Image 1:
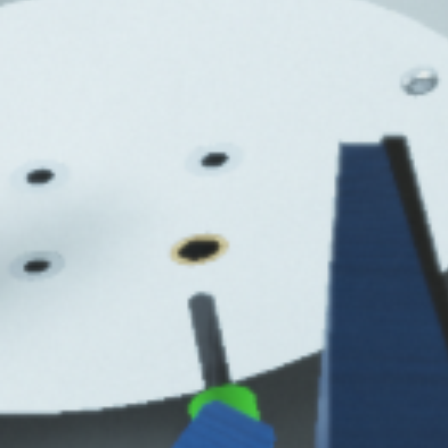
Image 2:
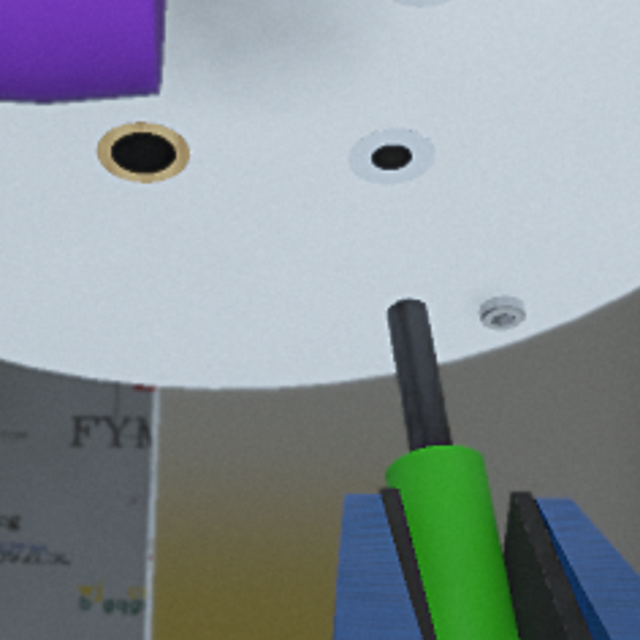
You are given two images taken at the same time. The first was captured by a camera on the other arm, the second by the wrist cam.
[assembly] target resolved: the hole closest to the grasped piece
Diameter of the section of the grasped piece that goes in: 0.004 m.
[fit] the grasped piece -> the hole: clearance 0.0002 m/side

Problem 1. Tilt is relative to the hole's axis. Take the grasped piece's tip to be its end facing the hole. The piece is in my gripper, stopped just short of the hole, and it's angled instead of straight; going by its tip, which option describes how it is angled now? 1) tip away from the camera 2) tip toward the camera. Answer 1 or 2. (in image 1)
1
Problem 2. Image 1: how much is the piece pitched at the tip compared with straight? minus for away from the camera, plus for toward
-6°
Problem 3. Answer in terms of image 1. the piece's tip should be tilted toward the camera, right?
yes
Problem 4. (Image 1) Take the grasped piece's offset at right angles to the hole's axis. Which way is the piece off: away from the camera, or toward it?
toward
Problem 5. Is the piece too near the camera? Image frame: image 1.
Yes
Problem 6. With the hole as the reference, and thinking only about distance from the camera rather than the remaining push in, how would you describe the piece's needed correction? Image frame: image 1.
Further from the camera
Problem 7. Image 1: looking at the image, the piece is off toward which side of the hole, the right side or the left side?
the left side
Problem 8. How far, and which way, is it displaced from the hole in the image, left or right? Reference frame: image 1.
6.1 mm left
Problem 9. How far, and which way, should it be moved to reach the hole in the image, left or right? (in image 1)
6.1 mm right
